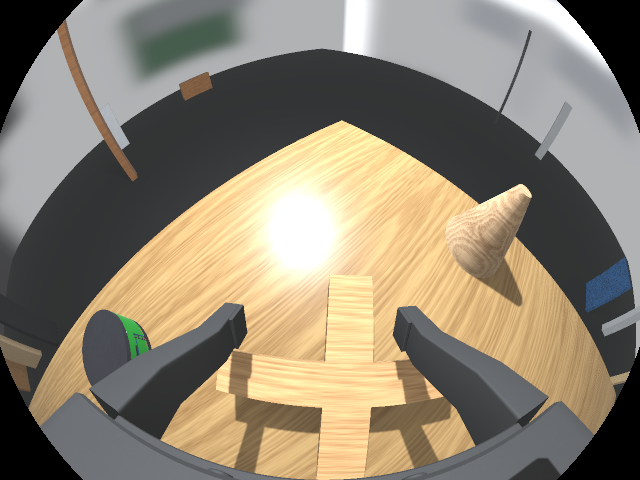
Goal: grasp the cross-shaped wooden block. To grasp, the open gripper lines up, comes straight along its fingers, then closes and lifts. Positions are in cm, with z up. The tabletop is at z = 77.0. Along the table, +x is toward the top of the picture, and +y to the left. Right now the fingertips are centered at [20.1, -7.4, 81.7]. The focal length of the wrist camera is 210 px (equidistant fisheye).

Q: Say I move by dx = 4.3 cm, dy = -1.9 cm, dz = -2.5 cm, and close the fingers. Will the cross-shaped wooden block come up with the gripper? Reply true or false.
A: true

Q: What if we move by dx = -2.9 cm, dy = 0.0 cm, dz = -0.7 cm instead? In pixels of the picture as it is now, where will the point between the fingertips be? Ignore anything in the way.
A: [320, 374]

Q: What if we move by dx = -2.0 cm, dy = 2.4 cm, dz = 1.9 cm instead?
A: [268, 357]

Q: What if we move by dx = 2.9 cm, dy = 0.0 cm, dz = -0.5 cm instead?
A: [320, 278]

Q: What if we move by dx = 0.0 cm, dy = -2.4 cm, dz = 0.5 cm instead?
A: [365, 321]

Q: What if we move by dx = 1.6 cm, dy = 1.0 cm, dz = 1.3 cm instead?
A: [301, 289]

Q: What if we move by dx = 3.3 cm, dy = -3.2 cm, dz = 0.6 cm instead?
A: [373, 265]

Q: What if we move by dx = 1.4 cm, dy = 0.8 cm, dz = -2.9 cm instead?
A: [308, 309]
